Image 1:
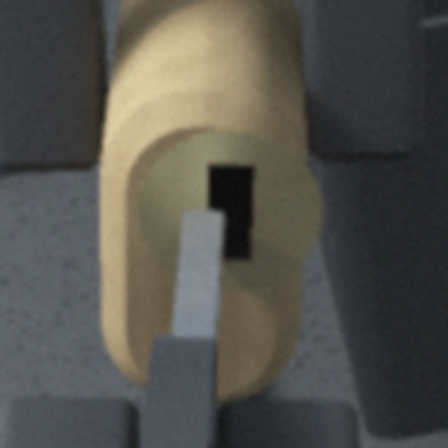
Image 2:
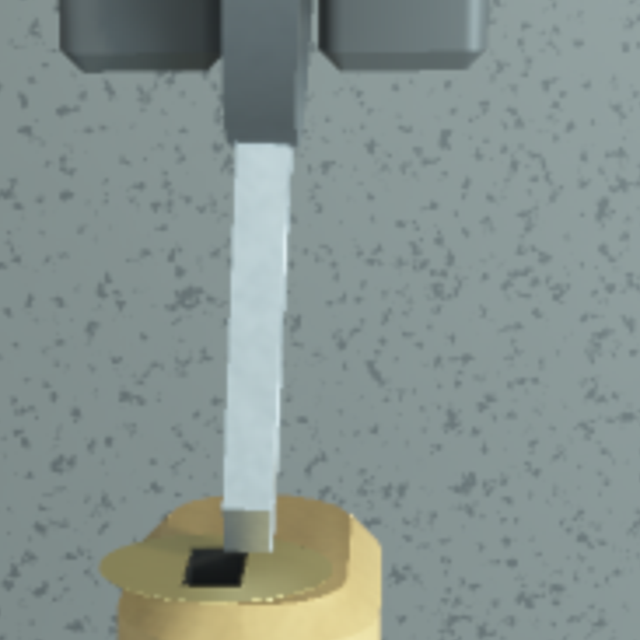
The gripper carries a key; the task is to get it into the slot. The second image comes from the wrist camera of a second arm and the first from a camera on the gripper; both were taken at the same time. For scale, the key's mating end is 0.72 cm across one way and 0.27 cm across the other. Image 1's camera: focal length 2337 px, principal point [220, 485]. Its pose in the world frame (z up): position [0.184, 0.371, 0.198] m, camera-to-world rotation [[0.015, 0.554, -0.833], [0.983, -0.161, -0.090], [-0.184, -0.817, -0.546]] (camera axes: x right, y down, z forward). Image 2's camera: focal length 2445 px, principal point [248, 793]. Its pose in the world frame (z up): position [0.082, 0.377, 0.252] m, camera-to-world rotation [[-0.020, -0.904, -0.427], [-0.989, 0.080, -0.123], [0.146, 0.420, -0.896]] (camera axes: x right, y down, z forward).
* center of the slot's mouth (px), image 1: [230, 213]
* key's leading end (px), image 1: [204, 231]
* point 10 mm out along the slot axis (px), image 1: [228, 288]
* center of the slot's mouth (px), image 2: [215, 567]
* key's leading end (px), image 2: [248, 547]
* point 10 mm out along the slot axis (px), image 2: [217, 392]
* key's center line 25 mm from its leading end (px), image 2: [267, 89]
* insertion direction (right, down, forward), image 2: [-0.01, 0.93, 0.38]
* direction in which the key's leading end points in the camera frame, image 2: [-0.04, 0.94, 0.34]
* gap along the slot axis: 0.9 mm
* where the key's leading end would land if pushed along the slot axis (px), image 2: [248, 563]
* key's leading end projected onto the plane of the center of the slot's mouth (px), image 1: [204, 224]

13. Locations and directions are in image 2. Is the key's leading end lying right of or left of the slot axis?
right

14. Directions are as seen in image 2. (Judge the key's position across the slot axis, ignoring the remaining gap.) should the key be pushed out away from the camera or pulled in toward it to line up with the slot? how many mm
pulled in toward the camera, 0.9 mm

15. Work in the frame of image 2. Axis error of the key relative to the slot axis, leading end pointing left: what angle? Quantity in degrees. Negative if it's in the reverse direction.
1.6

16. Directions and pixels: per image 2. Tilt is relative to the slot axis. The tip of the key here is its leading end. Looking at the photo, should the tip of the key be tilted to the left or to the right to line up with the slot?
To the right.

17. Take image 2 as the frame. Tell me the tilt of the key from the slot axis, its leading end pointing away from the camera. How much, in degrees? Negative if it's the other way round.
-2.5

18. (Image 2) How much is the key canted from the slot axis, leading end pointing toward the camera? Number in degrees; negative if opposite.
2.5

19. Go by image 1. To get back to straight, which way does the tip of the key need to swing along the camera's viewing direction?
Away from the camera

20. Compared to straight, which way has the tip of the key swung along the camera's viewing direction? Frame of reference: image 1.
Toward the camera

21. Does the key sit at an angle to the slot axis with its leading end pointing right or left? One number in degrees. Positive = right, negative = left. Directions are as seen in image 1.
1.4
